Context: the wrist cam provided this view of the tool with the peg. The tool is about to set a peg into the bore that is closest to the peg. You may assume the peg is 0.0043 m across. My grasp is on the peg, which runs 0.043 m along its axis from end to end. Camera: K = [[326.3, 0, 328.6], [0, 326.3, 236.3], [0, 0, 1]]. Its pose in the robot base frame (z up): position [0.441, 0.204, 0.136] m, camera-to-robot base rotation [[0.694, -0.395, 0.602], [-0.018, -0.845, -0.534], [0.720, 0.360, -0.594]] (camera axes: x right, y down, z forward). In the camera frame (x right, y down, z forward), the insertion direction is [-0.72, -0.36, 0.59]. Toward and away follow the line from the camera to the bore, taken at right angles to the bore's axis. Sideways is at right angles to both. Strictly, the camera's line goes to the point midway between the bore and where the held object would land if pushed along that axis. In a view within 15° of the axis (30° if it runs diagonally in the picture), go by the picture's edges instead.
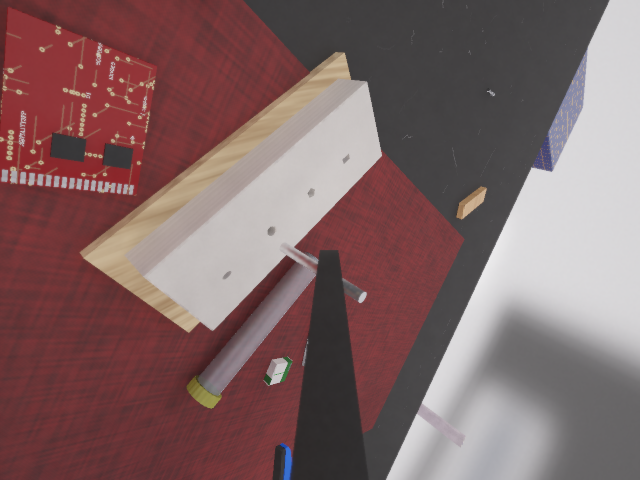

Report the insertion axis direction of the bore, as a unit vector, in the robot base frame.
[0.00, 0.00, -1.00]
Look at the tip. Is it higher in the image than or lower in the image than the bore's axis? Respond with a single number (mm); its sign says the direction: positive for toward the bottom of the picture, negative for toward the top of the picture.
3.4
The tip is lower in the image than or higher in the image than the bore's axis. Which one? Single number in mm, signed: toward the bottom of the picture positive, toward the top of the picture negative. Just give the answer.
3.4
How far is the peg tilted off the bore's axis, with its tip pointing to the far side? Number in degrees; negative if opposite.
-1
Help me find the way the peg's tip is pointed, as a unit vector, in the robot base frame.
[0.00, 0.03, -1.00]
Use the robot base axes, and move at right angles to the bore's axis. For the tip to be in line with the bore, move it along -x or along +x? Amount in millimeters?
+x, 5.3 mm
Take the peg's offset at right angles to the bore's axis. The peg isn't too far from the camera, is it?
No, it isn't.
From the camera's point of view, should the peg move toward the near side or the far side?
Toward the far side.
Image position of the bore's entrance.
(271, 231)
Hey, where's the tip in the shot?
(283, 247)
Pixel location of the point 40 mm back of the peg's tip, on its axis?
(355, 292)
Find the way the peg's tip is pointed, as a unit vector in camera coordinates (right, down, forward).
[-0.72, -0.39, 0.58]
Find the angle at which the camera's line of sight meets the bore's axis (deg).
44°
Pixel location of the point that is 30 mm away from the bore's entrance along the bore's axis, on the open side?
(316, 257)
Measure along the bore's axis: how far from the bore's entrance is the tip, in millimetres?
15.0 mm
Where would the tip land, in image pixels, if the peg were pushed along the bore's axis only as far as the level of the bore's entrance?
(262, 234)
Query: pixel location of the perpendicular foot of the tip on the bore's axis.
(293, 243)
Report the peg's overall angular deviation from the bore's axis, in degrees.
2°
